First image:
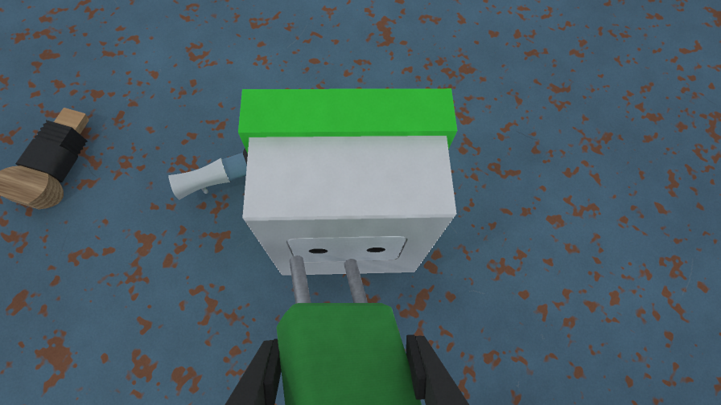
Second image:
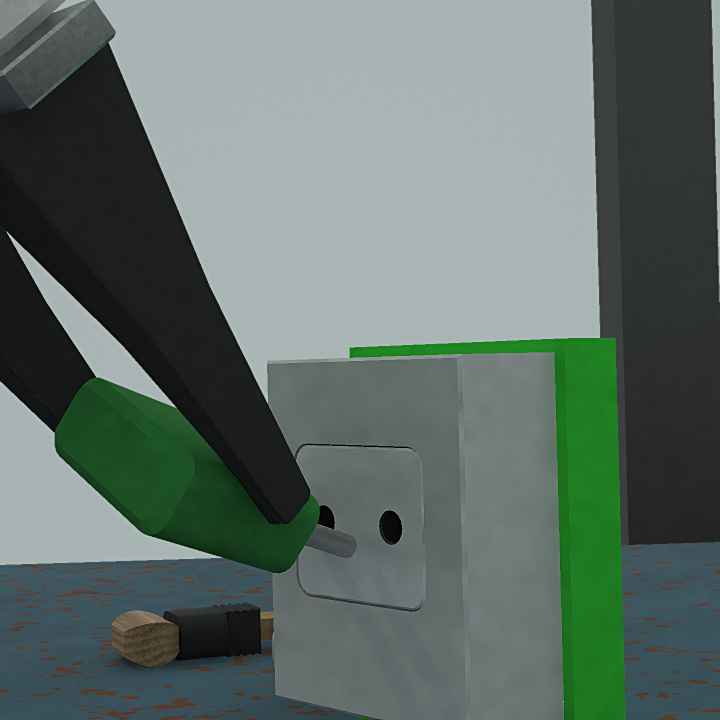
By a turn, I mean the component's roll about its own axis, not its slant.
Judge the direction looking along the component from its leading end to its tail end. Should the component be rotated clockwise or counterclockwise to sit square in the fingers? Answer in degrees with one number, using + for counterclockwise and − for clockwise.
-24
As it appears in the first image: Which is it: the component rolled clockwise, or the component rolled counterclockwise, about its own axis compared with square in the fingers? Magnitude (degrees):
Clockwise, 24 deg
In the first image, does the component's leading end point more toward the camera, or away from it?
Away
